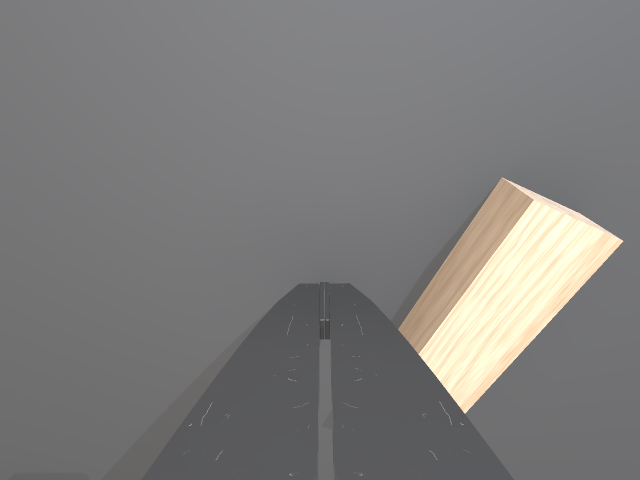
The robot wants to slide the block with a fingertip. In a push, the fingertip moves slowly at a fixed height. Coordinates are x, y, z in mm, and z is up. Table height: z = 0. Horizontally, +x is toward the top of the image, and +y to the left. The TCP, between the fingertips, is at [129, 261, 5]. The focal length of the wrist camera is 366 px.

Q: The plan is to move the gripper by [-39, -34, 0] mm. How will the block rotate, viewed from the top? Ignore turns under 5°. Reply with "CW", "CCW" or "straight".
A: CCW

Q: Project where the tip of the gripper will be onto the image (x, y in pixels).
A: [414, 376]
